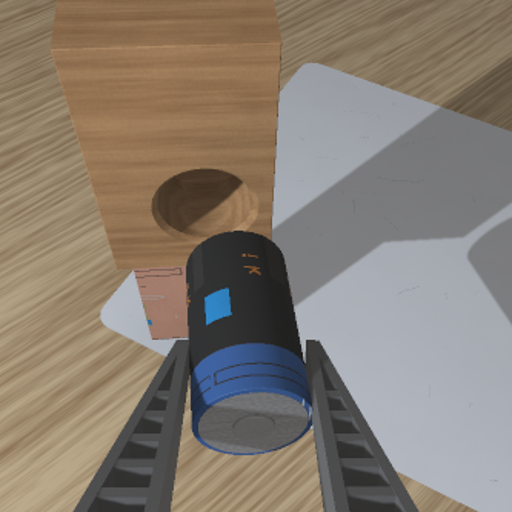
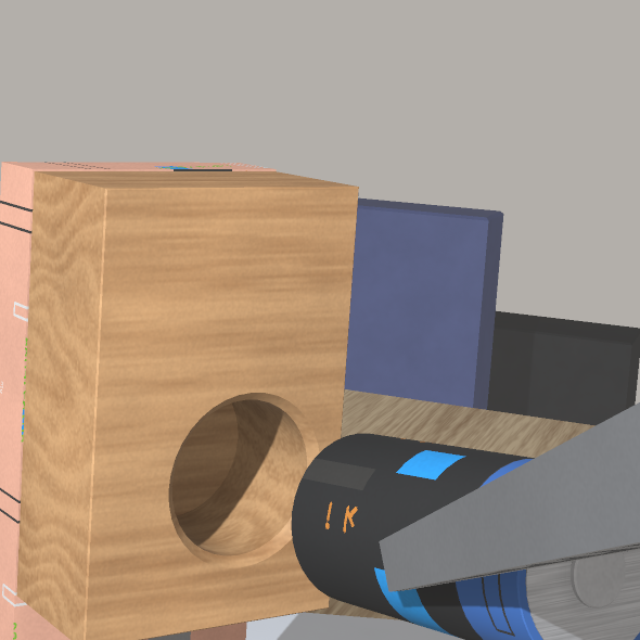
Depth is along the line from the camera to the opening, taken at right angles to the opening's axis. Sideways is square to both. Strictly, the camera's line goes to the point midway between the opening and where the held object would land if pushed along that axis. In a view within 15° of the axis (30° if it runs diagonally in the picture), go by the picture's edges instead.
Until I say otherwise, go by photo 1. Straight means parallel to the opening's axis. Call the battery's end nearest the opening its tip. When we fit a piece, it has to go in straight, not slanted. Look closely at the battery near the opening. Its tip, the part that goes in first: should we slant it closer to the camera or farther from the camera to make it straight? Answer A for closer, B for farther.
A

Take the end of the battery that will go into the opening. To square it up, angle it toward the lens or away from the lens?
Toward the lens

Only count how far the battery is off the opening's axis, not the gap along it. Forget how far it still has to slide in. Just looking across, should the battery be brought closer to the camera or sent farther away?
closer

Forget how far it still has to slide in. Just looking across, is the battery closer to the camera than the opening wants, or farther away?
farther away

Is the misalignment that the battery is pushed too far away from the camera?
Yes

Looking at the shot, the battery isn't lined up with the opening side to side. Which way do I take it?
Left
